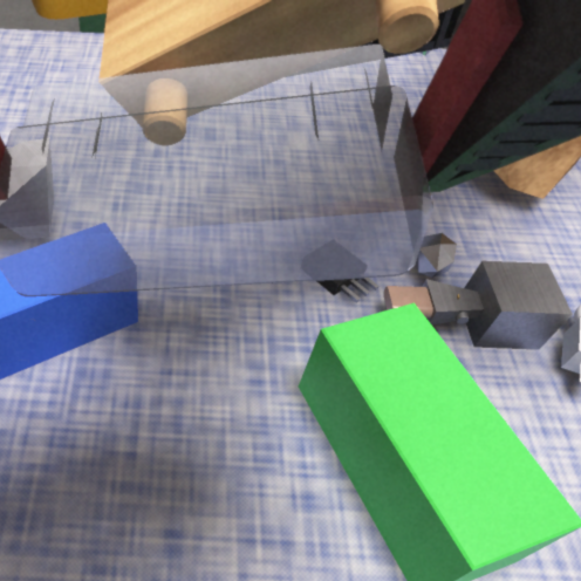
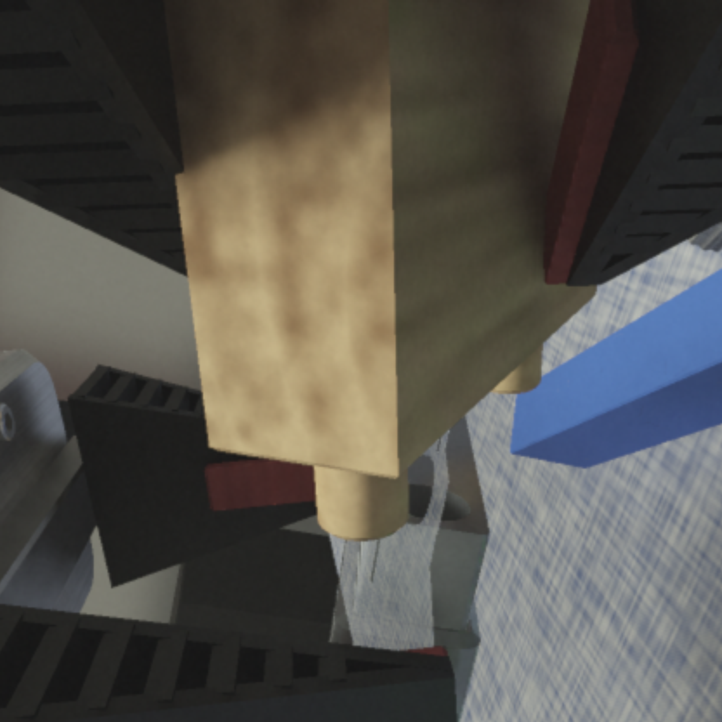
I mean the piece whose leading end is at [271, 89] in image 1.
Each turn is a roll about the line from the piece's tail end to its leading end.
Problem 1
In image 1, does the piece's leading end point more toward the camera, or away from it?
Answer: Toward
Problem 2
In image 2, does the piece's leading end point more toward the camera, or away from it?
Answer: Away
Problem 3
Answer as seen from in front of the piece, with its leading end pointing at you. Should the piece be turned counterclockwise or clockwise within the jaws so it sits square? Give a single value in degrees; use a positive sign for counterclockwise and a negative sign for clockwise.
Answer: -23
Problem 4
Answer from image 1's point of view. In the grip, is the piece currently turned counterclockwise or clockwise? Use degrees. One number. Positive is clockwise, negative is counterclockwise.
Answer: -23
